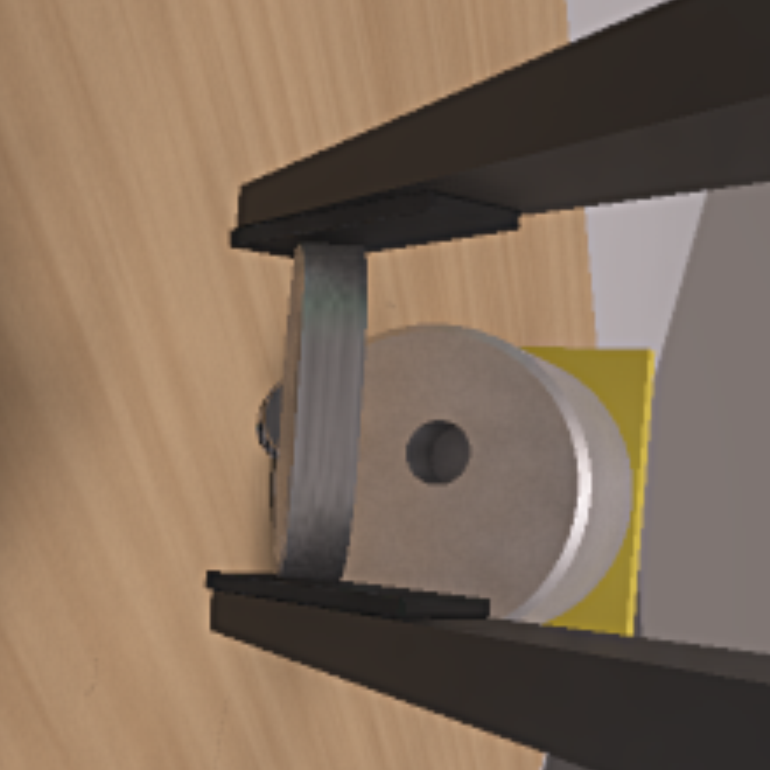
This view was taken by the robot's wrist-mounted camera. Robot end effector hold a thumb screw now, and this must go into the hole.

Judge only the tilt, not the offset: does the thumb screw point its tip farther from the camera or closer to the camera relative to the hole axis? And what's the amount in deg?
24° farther

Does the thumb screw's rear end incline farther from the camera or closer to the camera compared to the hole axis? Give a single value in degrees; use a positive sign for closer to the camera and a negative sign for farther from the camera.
24

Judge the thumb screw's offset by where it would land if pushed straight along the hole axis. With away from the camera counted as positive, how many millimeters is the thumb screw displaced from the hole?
-1.4 mm

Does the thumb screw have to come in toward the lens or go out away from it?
out

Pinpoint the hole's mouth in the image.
[437, 452]

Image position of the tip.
[297, 424]

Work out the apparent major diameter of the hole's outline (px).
66

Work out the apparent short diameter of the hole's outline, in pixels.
64

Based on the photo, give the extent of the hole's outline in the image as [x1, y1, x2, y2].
[405, 420, 470, 485]

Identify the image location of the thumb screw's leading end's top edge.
[305, 384]

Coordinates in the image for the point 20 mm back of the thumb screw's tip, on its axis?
[312, 416]

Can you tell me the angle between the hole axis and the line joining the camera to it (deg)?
16

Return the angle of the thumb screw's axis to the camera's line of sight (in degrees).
4

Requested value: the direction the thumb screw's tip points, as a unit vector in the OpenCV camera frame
[0.08, -0.06, 0.99]

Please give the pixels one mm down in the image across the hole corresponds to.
8.0

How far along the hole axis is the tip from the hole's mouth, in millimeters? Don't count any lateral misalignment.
53.0 mm

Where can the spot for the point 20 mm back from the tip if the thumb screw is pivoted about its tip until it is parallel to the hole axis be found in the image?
[209, 408]

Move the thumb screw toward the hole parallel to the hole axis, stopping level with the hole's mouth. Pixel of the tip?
[449, 452]
